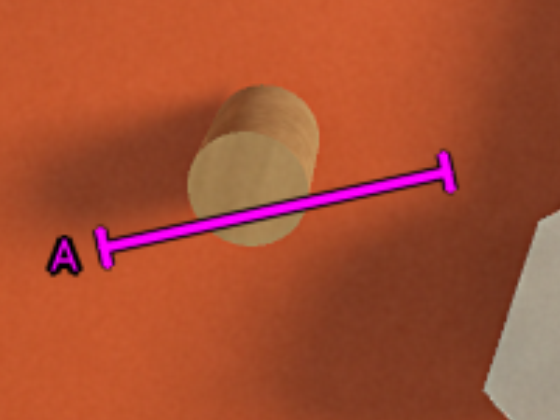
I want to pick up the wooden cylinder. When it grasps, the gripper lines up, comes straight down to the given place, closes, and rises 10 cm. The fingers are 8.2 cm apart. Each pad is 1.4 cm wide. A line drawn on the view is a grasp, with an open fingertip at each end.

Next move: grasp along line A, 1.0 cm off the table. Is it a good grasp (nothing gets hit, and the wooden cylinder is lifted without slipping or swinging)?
Yes
